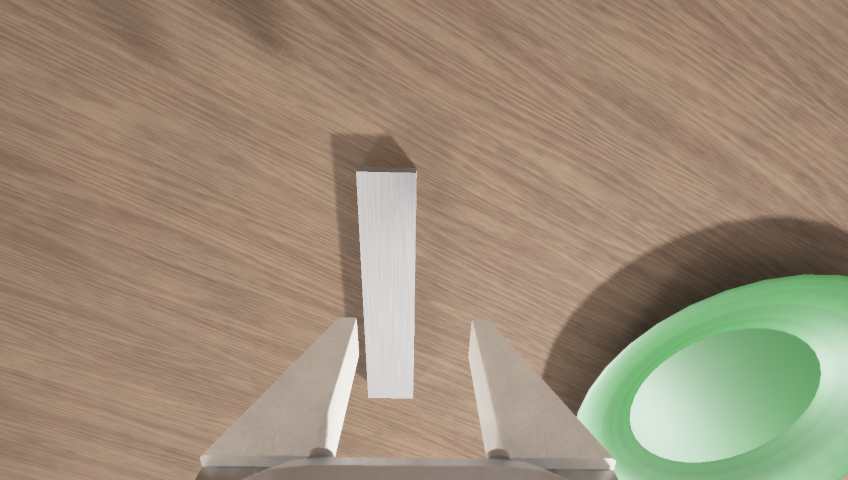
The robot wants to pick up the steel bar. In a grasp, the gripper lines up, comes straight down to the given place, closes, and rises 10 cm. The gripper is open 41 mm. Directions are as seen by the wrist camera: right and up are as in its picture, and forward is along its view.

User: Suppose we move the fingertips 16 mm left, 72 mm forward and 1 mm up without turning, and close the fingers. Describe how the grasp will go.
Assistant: It's held firmly, and lifts cleanly.

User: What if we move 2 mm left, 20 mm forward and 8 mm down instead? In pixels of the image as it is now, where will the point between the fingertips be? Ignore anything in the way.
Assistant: [411, 341]

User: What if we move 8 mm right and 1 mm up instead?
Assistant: [435, 333]
